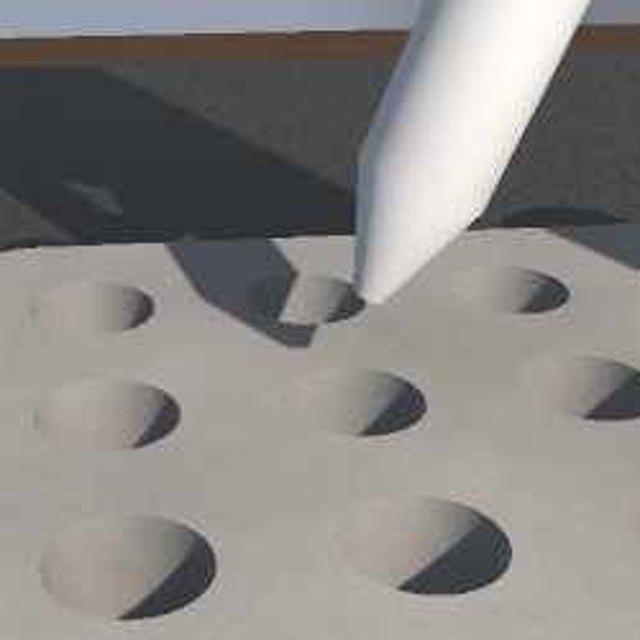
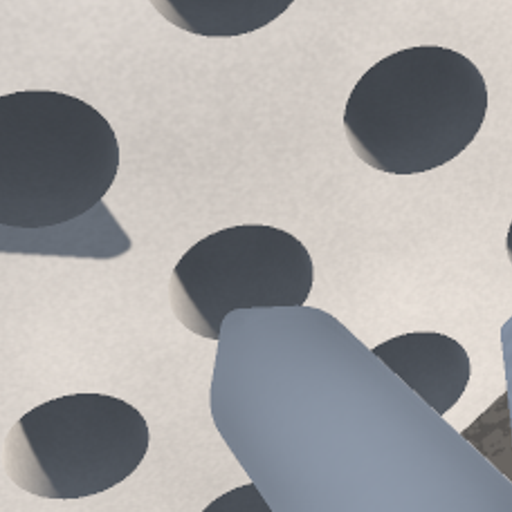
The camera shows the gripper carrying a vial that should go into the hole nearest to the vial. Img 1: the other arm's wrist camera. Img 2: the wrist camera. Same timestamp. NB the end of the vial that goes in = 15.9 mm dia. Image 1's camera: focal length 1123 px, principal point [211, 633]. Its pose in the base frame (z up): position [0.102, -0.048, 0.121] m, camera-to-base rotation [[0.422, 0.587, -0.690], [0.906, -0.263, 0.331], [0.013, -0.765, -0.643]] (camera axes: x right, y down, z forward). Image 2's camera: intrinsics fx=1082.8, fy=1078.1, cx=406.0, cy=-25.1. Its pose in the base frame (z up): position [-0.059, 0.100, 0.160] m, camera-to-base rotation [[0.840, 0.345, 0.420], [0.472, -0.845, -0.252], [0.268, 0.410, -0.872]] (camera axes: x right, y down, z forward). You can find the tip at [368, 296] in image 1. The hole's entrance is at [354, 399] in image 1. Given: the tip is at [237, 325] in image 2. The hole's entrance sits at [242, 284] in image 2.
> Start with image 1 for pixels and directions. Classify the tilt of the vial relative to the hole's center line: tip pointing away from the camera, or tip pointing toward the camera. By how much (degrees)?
8 degrees toward
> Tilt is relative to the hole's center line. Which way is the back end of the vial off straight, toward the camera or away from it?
Away from the camera, by 8°.
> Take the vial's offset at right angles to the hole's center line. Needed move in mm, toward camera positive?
4.6 mm
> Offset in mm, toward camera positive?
-4.6 mm
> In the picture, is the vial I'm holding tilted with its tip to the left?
Yes
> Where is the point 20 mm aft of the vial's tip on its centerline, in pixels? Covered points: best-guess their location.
[444, 133]
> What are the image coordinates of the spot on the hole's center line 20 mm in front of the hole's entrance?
[371, 243]
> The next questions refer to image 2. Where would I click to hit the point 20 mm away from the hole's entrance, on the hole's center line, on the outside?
[267, 404]
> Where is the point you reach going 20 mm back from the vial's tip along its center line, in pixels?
[307, 407]
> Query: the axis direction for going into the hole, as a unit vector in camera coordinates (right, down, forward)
[-0.27, -0.41, 0.87]
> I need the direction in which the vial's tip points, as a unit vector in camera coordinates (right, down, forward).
[-0.48, -0.11, 0.87]
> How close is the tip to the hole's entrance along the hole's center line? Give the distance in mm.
11.7 mm
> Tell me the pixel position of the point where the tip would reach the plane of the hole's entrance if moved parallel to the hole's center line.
[224, 259]
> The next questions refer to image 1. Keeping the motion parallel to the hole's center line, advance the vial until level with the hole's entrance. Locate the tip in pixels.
[358, 383]
